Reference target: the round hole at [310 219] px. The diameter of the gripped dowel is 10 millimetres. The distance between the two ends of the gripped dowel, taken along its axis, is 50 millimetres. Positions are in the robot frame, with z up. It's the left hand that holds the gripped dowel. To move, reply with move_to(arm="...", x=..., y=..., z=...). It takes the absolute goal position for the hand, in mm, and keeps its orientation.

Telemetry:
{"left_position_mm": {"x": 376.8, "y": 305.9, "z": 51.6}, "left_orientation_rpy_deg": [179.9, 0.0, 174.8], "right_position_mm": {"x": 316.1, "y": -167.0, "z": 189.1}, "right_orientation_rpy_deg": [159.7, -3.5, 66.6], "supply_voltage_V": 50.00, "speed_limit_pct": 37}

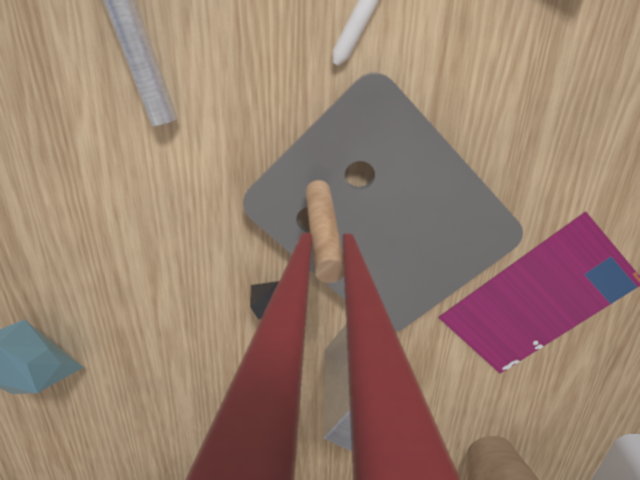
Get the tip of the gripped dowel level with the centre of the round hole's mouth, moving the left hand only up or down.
move_to(arm="left", x=376.8, y=305.9, z=43.4)
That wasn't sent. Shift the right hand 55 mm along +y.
move_to(arm="right", x=316.1, y=-112.0, z=189.1)
